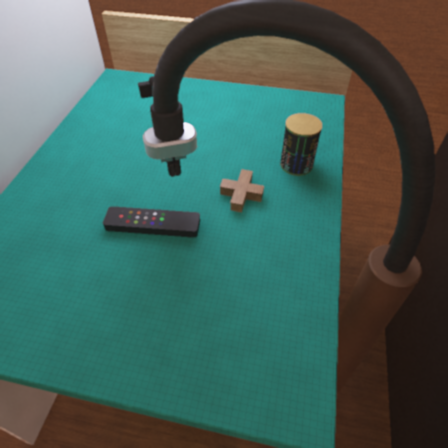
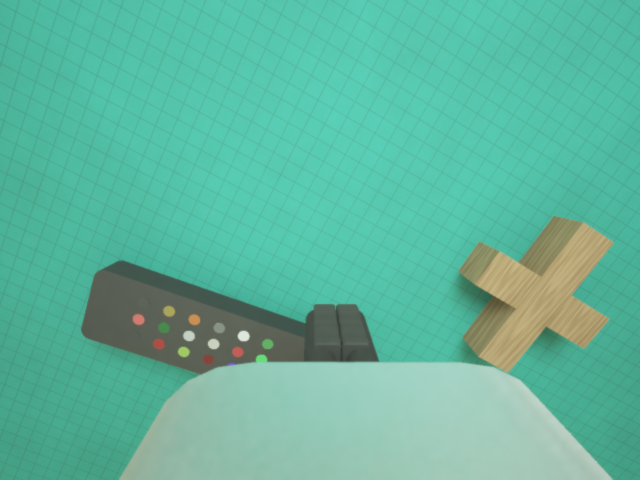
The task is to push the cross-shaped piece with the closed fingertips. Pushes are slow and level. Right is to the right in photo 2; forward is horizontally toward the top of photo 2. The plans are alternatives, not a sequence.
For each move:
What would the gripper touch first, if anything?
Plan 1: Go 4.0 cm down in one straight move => Nothing
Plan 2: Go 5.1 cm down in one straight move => Nothing
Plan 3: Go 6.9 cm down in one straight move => Nothing
